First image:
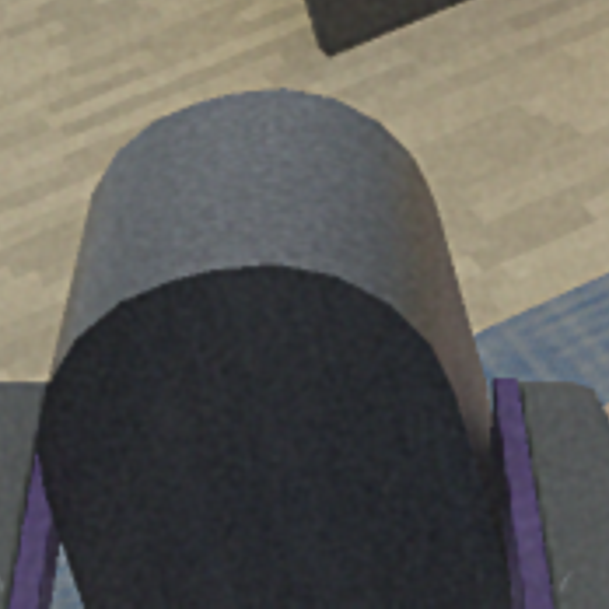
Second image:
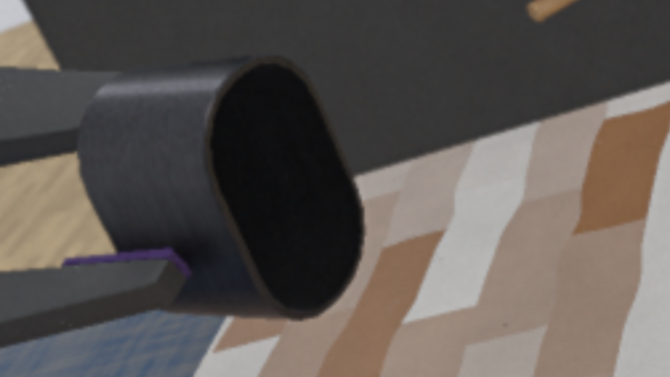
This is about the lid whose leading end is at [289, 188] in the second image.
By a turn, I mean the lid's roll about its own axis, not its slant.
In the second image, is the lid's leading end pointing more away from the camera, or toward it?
Toward
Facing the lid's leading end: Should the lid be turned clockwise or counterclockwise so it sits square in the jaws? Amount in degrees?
15° counterclockwise
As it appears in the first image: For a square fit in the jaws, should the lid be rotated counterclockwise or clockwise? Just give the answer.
Clockwise
